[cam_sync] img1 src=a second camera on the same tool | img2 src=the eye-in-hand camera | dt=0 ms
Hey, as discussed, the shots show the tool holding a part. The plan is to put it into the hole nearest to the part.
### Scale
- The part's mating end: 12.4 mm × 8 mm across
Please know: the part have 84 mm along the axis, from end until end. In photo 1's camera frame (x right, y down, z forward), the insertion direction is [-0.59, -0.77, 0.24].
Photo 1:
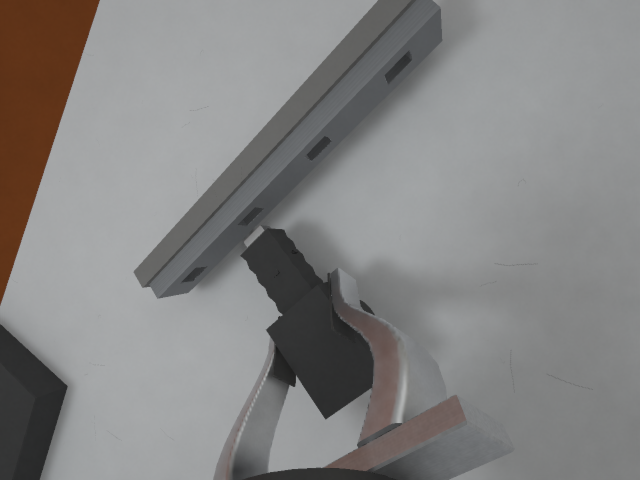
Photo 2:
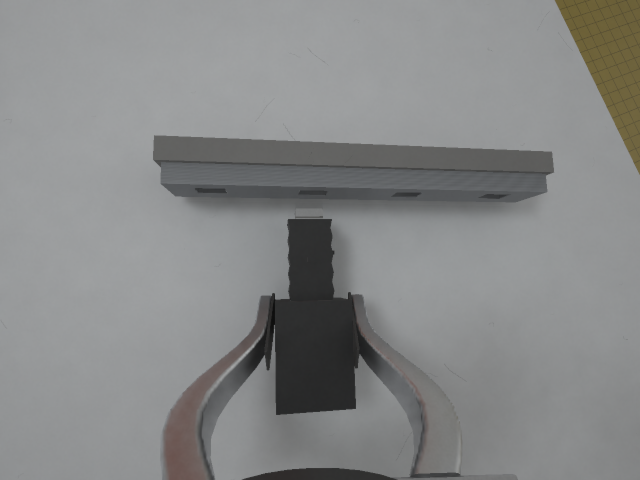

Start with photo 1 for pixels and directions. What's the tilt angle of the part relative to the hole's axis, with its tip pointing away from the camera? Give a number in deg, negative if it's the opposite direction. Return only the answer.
1
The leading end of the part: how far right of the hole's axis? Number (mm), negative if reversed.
-3
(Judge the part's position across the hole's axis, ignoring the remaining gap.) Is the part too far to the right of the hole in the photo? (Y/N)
N
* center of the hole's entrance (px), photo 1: (251, 217)
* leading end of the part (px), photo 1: (256, 233)
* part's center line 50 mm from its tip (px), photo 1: (317, 318)
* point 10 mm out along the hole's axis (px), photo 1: (262, 232)
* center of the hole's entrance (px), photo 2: (313, 193)
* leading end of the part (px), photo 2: (308, 210)
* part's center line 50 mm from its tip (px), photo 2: (311, 319)
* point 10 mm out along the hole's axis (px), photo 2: (313, 213)
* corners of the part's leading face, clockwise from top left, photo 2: (296, 208), (322, 208), (319, 212), (295, 212)
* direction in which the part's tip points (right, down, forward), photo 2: [-0.03, -0.99, 0.13]
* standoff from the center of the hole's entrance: 9 mm
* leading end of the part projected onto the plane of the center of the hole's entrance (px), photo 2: (308, 192)
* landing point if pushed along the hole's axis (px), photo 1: (246, 220)
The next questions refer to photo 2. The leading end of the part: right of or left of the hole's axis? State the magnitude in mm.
left, 2 mm
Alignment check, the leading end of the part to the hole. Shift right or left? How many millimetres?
right, 2 mm
